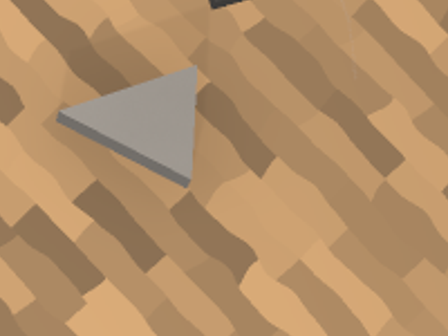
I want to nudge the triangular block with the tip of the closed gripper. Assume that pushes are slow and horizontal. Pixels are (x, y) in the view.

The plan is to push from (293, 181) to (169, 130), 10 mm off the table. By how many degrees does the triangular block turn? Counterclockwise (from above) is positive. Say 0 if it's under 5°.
0
